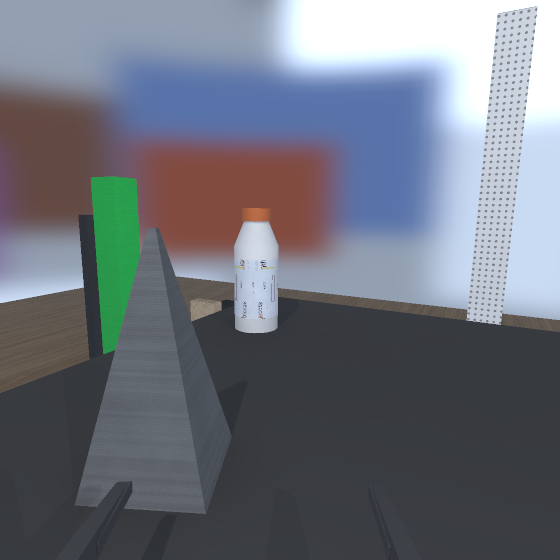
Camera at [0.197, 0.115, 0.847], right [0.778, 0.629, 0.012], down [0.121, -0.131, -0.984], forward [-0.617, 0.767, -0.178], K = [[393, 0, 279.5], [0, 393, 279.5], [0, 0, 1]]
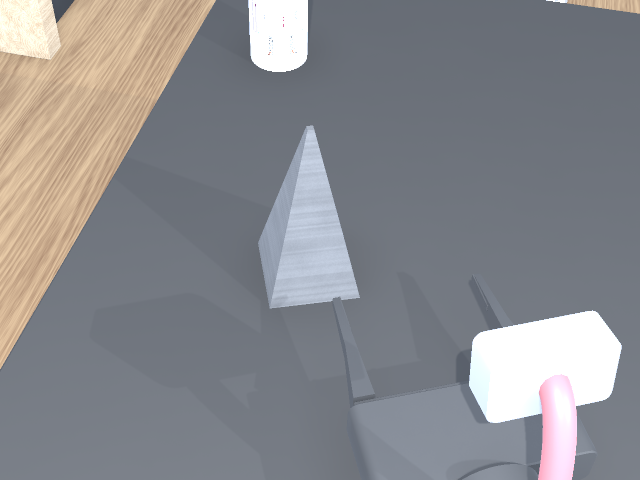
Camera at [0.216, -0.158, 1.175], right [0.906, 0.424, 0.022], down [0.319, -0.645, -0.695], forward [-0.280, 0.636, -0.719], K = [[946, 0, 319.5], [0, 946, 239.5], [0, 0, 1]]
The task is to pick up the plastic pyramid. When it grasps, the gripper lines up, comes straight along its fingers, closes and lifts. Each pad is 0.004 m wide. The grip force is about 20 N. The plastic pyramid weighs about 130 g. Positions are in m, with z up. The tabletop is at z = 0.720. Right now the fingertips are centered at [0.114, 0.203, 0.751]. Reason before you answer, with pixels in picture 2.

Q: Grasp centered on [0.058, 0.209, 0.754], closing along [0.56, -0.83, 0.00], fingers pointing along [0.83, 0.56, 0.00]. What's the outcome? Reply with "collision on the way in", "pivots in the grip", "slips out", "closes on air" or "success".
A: Open fingertips: [315, 202] and [336, 298]
Their height above the table: 0.034 m
Way in: clear.
The fingers overlap it by 0.030 m from their tips.
Width at the pads: 0.042 m
Once gripped, the pads press on it about 15° from head-on.
Weight: about 130 g
Center of mass: [308, 235]
The pads can hold that.
Answer: success
